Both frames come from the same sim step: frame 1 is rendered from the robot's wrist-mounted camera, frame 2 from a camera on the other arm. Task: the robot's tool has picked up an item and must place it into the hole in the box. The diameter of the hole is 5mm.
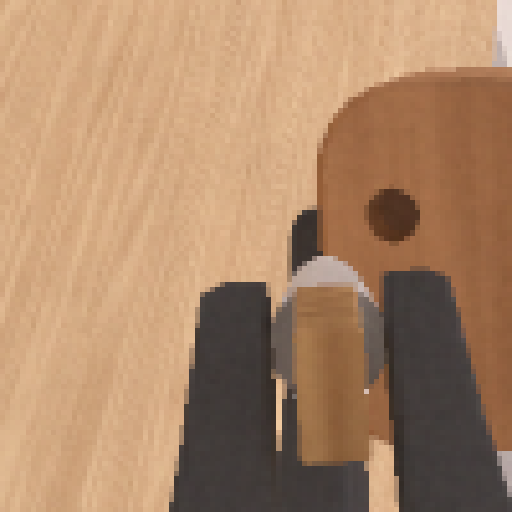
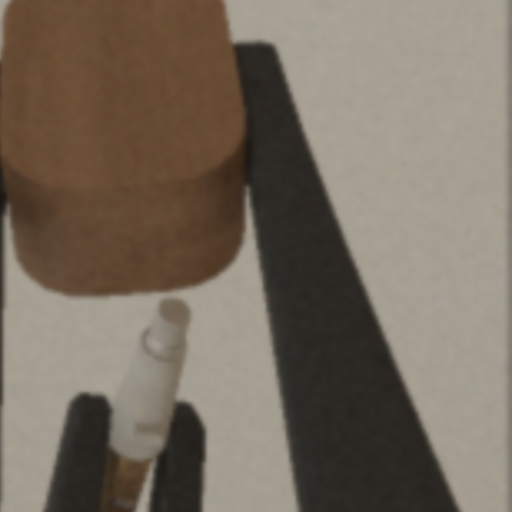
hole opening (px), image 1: (392, 215)
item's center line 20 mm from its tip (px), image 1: (328, 334)
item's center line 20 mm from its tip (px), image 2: (139, 417)

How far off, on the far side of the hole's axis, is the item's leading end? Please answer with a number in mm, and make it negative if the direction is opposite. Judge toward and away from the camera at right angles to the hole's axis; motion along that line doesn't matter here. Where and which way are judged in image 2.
-1.8
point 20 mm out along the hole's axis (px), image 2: (173, 262)

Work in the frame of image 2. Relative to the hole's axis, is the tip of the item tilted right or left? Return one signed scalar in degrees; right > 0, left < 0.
+15
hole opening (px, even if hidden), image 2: (168, 141)
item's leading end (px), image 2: (174, 310)
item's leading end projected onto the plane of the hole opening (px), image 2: (167, 152)
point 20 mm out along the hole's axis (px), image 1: (339, 248)
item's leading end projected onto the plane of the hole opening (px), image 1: (396, 235)
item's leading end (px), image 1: (324, 283)

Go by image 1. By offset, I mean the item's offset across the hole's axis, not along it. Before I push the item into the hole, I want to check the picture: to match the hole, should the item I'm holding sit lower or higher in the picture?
higher

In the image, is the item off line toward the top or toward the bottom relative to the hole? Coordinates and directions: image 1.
Toward the bottom

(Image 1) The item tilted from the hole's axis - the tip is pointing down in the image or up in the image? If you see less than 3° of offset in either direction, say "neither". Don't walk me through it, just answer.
neither

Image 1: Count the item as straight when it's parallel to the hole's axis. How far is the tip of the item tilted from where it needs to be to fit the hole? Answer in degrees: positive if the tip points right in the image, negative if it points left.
-15°
